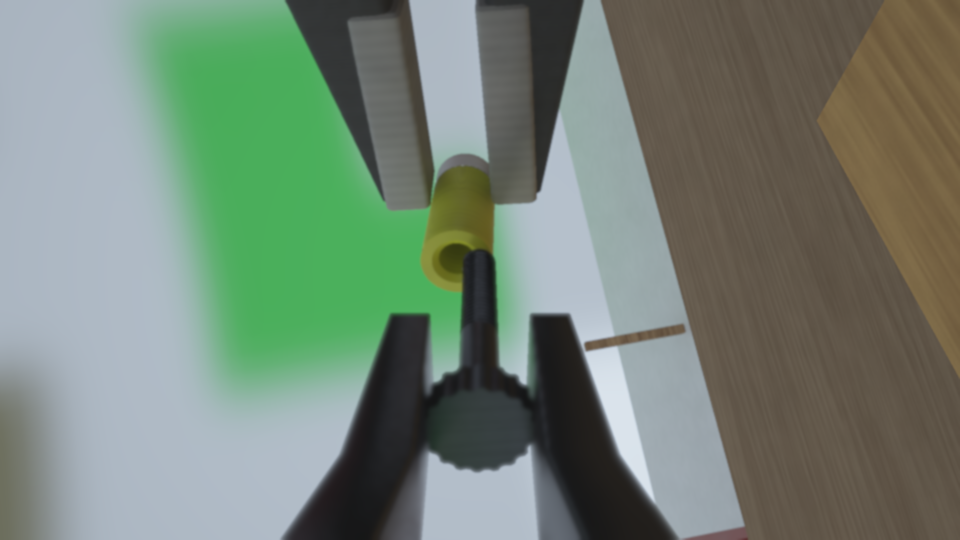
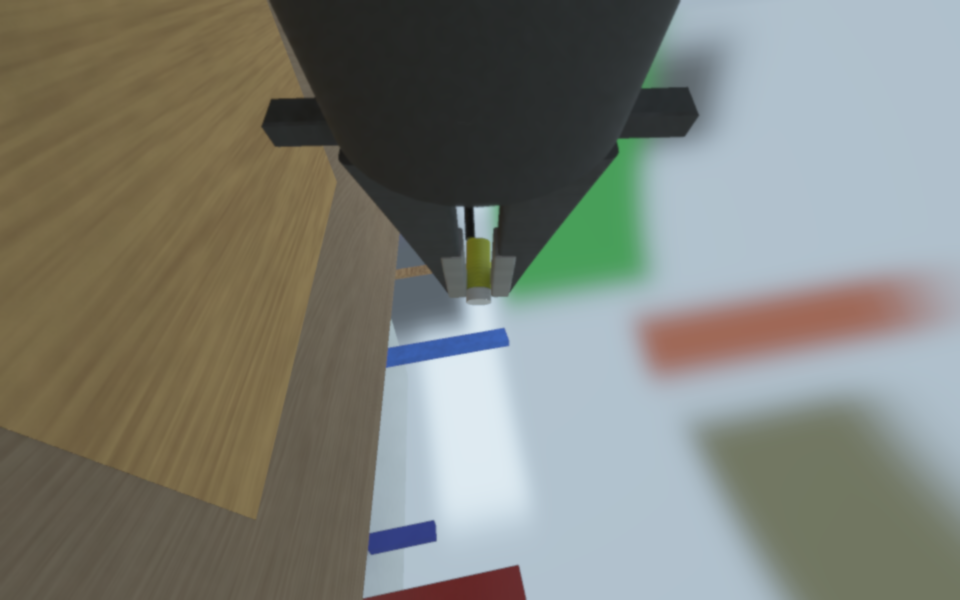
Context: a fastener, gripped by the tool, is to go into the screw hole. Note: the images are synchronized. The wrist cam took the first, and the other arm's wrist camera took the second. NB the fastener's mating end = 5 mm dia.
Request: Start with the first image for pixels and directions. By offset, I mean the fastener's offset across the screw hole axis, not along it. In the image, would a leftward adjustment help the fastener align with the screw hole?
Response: Yes

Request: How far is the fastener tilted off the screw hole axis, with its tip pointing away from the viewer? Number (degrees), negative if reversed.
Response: 2

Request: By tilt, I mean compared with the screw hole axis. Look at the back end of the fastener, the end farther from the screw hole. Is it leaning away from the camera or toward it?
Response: Toward it

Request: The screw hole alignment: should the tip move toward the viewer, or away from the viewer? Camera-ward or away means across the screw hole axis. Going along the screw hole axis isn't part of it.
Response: Away

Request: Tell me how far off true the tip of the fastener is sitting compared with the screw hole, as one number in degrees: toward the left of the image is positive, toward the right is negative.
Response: 2°

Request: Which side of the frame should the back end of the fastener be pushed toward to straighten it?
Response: Left
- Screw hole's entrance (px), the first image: [456, 262]
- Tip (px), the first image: [479, 262]
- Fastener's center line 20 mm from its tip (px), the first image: [479, 345]
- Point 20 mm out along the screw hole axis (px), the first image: [447, 347]
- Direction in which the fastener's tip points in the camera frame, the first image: [0.00, -0.52, 0.85]
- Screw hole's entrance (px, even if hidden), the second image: [478, 242]
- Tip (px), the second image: [470, 239]
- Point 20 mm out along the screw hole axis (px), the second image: [477, 203]
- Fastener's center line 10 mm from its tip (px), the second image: [469, 219]
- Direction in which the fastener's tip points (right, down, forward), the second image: [0.04, 0.97, -0.24]
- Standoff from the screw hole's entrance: 1.4 mm
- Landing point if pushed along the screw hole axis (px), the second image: [470, 242]
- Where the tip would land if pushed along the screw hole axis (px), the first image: [479, 257]

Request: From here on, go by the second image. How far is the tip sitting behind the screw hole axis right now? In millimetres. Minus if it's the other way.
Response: -0.6
